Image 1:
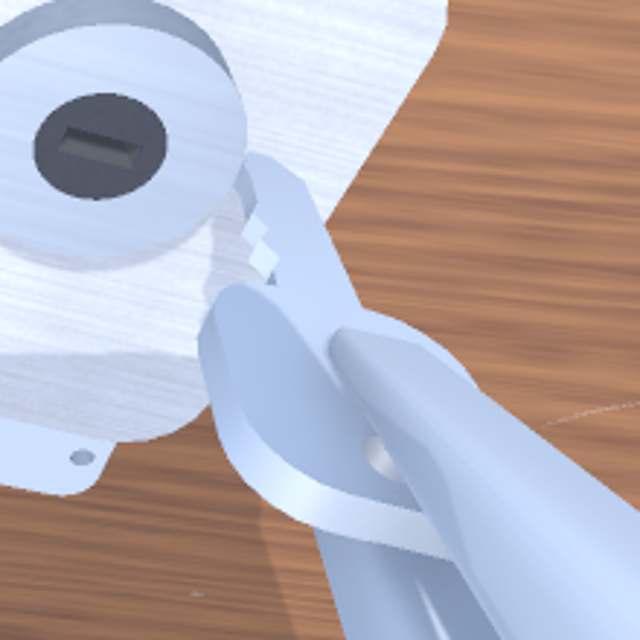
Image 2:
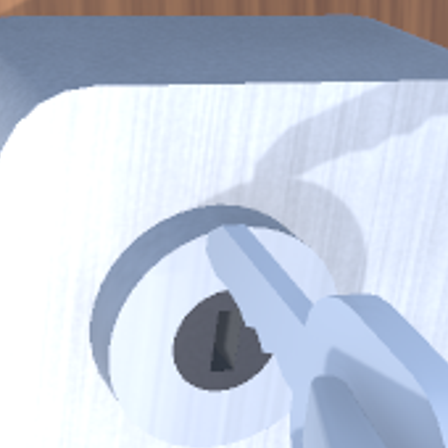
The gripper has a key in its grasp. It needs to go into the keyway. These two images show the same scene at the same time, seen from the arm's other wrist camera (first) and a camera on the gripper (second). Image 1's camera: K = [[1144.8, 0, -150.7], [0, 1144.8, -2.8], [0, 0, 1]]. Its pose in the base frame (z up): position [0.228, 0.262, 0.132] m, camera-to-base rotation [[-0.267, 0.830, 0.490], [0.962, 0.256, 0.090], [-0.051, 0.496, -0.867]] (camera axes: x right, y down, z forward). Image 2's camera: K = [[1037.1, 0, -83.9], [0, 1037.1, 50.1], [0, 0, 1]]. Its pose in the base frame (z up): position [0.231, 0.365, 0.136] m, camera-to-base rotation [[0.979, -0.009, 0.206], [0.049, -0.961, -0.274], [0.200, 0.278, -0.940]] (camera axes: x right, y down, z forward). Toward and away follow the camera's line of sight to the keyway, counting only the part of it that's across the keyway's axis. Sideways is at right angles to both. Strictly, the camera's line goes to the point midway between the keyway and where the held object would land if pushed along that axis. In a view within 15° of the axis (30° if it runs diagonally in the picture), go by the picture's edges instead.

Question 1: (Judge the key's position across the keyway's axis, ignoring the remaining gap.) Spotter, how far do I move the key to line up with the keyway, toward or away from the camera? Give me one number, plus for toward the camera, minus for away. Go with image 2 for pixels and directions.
-13.0 mm
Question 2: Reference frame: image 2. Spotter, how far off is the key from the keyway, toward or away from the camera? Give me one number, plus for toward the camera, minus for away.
+13.0 mm
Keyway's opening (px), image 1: (99, 148)
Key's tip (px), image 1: (254, 164)
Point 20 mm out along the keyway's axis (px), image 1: (131, 289)
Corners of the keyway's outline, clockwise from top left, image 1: (67, 126), (143, 145), (131, 169), (56, 150)
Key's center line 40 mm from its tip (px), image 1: (385, 492)
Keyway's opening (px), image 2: (226, 340)
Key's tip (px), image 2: (217, 241)
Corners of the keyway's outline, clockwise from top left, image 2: (218, 310), (243, 309), (234, 369), (209, 371)
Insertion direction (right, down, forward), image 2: [-0.20, -0.28, 0.94]
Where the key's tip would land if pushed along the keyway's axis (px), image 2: (208, 232)
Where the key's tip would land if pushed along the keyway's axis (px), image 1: (248, 150)
